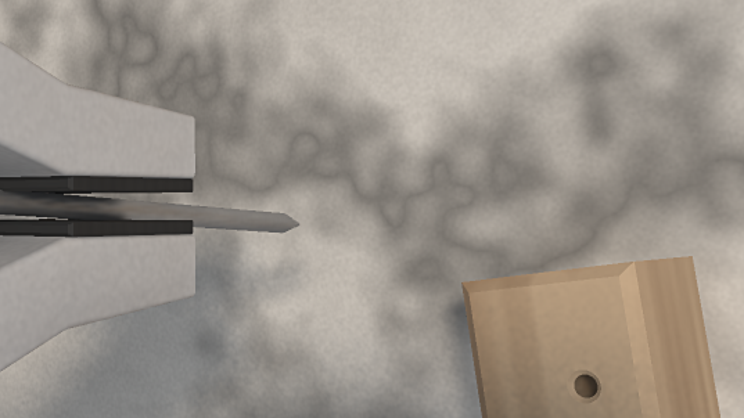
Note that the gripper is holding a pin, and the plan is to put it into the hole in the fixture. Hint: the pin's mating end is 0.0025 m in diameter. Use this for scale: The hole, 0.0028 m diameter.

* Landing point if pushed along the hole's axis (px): [356, 223]
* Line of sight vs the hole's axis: 22°
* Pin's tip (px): [298, 224]
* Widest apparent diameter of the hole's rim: 25 px
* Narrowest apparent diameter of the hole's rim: 22 px
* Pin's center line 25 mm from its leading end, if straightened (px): [177, 226]
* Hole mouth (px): [583, 386]
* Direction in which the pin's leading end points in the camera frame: [0.69, 0.06, 0.72]
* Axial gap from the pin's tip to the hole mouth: 15 mm
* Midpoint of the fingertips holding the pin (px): [116, 206]
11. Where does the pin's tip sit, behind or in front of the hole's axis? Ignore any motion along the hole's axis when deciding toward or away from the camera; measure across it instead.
Behind
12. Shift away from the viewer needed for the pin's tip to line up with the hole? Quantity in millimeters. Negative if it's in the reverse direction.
-27
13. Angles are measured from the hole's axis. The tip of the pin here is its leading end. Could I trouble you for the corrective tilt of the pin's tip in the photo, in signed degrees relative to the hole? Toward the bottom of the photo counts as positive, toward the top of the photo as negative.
-3°
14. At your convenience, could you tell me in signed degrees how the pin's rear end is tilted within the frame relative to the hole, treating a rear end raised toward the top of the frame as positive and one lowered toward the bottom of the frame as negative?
+3°
